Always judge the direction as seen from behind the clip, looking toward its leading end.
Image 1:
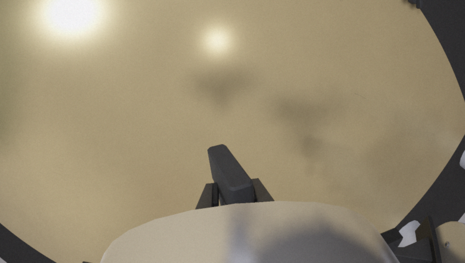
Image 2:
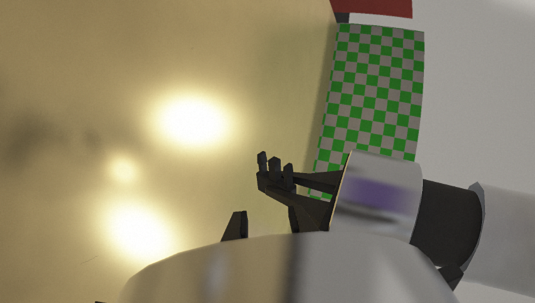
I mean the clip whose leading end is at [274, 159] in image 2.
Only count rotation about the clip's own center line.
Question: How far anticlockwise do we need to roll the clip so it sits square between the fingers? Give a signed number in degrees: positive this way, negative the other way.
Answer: -16
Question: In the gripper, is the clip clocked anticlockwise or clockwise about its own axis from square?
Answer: anticlockwise
